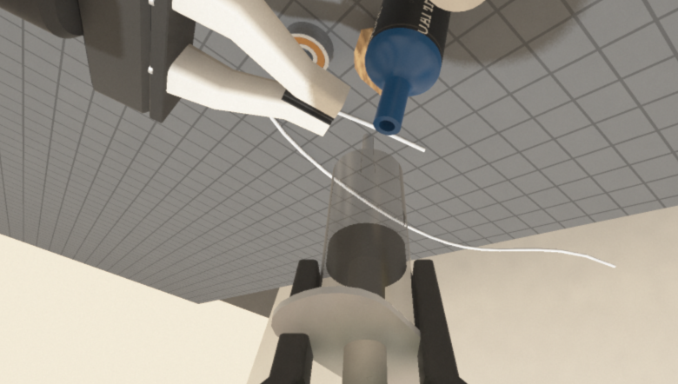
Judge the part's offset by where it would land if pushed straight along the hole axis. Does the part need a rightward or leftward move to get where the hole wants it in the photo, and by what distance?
Rightward, 5.5 mm

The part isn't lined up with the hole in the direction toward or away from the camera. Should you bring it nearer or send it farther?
Nearer

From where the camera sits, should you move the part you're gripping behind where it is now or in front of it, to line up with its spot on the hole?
In front

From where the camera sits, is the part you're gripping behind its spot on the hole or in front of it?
Behind

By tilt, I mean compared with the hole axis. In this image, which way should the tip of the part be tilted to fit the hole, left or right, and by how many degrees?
Right, 8.9 degrees

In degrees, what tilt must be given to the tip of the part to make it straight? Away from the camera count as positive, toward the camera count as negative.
-18.0°

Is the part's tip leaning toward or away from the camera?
It's leaning away from the camera.
